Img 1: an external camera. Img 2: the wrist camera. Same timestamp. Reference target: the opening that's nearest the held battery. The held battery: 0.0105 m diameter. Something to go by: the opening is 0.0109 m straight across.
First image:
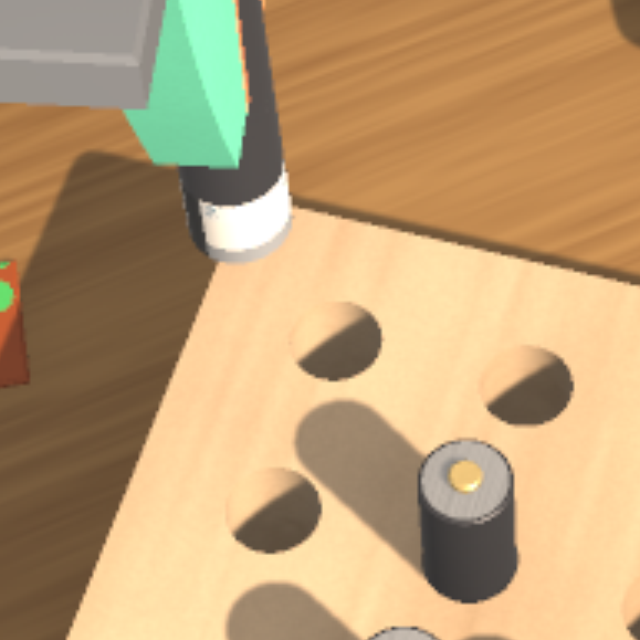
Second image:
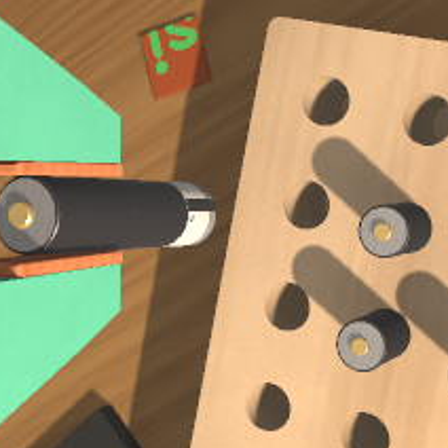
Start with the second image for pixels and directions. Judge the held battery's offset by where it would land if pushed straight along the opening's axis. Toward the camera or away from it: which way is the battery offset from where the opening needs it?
Toward

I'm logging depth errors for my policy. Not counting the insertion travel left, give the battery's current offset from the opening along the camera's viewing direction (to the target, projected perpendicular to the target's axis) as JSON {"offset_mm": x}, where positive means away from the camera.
{"offset_mm": -0.8}

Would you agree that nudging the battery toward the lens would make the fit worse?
Yes

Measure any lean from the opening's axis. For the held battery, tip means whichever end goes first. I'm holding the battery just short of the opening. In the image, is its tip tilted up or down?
Down

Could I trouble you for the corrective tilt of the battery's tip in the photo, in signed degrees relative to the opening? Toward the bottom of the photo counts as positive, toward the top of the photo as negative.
-2°

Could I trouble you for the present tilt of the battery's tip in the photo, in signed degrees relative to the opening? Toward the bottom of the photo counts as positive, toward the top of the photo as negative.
+2°
